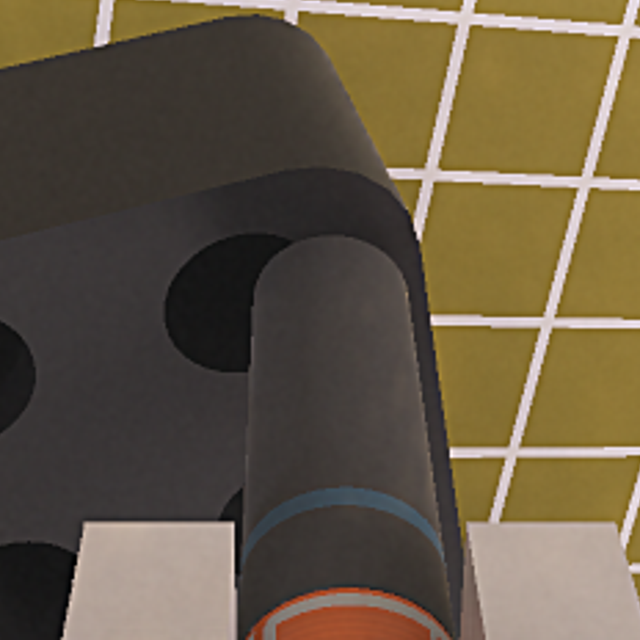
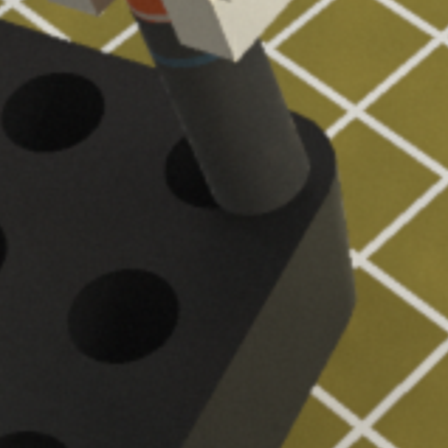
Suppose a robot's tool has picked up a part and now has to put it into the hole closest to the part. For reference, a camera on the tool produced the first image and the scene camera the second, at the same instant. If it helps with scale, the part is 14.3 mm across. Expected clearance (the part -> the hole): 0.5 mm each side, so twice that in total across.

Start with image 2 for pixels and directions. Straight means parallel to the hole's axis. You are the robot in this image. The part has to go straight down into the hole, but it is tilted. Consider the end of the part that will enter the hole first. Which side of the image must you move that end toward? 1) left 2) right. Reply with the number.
1
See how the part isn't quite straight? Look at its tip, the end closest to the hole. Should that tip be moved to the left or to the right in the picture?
Left
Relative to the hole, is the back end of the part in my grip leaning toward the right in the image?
No
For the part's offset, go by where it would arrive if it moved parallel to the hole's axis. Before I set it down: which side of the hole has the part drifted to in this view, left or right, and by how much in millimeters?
Right, 5.7 millimeters
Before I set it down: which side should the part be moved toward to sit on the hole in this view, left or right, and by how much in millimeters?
Left, 5.7 millimeters
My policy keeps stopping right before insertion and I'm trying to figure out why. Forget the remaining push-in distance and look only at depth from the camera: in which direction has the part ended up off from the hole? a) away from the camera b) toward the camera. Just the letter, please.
b
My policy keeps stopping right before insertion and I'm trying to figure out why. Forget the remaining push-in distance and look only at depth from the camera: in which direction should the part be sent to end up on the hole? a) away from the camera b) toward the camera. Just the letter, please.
a
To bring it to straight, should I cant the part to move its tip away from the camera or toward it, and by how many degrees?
Tip away from the camera, 8°
